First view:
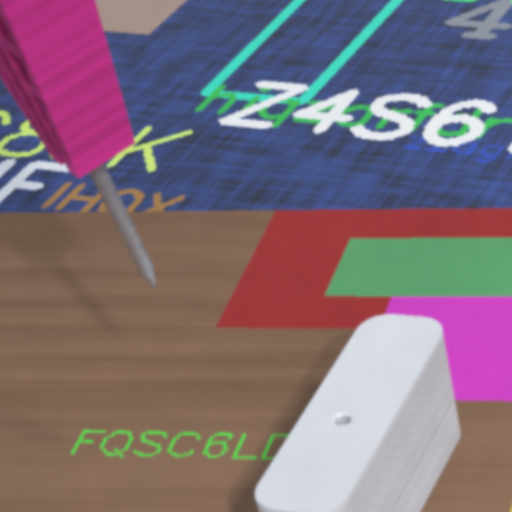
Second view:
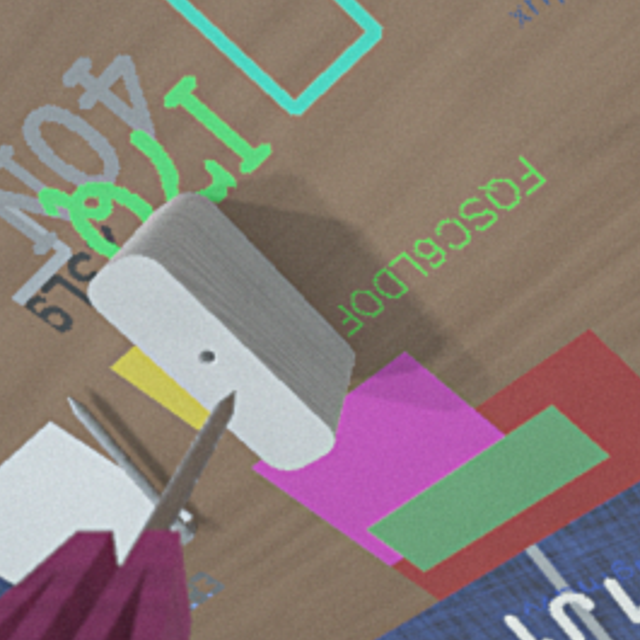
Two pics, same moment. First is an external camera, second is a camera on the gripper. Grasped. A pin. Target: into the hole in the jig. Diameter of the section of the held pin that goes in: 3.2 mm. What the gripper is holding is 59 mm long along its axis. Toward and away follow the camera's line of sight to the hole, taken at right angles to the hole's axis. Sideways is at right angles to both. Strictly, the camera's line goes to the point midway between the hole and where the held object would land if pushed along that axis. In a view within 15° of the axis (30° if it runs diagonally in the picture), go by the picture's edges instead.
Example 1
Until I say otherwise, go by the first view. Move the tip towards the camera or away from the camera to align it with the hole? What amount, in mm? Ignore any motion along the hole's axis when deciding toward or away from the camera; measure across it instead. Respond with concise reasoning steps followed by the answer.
The first view: tip at (154, 287), hole at (342, 418)
The second view: tip at (234, 391), hole at (207, 358)
Let g be the gap along the axis, d the offset away from the first view's camera, and s the offset to the right in the first view
s ≈ -29.5 mm
In the first view it looks 32.9 mm out along the axis: 0.81 g + 0.59 d + 0.03 s = 32.9
In the second view it looks 6.1 mm across the axis (right is positive): 0.99 d + 0.13 s = 6.1
Solving: g = 34.4 mm, d = 10.0 mm
Answer: Towards, 10.0 mm
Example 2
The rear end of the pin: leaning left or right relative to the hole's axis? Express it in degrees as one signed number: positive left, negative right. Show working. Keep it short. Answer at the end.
Tip at (154, 287)
20 mm back along its center line: (115, 206)
If it were straight, that would be at (130, 199)
The difference has a component of 15.6 px left
At about 5.37 px/mm, that's 15.6 / 5.37 = 2.9 mm
Its rear end leans asin(2.9 / 20) = 8° that way, so its tip points right
Answer: 8
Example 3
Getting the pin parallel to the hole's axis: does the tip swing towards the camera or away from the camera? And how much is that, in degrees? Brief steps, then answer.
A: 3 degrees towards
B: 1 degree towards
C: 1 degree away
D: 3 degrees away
Tip at (154, 287)
20 mm back along its center line: (115, 206)
If it were straight, that would be at (130, 199)
The difference has a component of 2.6 px towards the camera
At about 2.6 px/mm, that's 2.6 / 2.6 = 1.0 mm
Its rear end leans asin(1.0 / 20) = 3° that way, so its tip points away from the camera
Answer: A
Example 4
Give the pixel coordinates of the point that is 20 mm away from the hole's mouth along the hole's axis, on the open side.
(324, 338)
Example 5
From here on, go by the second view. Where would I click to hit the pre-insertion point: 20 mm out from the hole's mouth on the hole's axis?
(169, 429)
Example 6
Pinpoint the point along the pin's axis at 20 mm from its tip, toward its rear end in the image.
(181, 485)
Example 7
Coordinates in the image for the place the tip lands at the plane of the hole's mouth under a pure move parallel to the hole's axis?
(290, 268)
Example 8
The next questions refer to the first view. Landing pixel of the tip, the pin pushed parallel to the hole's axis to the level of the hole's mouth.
(194, 425)
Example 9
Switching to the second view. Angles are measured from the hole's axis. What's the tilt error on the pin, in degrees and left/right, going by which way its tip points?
4° right
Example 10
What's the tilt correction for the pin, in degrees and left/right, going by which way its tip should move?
4° left
